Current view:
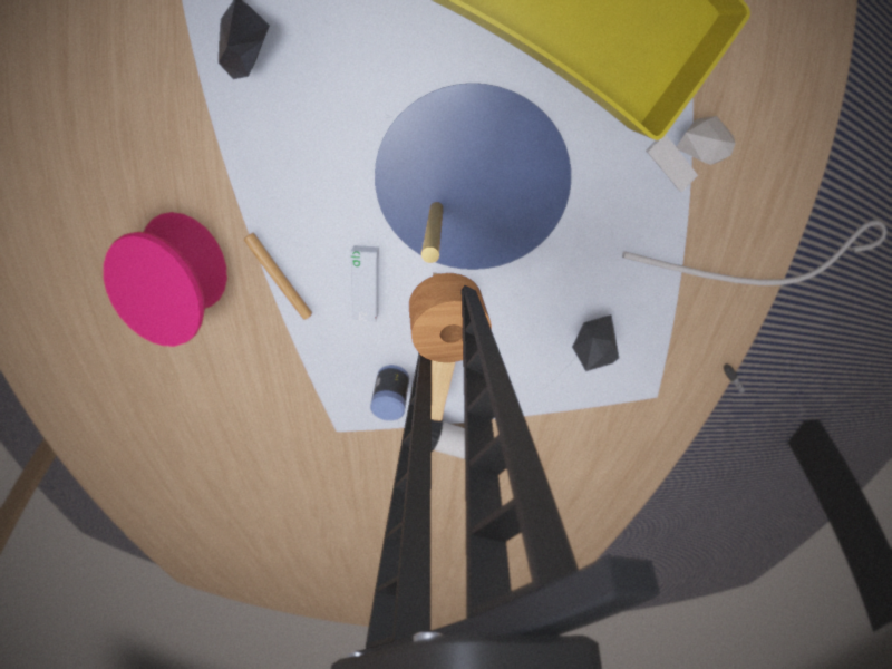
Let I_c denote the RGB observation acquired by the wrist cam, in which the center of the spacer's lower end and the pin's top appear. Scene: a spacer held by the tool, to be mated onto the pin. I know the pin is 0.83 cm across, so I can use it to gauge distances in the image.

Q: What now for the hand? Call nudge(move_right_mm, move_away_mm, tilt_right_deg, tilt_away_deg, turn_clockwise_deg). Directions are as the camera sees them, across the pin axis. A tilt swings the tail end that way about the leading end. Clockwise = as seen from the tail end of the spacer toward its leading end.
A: nudge(-8.6, -8.1, -9, -5, 0)
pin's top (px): (430,255)
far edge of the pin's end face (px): (429,263)
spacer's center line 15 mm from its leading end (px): (450,327)
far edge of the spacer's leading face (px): (442,331)
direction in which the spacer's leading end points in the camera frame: [-0.13, -0.66, 0.74]
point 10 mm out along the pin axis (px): (428,264)
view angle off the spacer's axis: 38°
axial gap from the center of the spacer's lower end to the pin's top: 28 mm
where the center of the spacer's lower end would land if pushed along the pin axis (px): (447,272)
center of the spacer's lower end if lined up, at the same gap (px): (426,284)
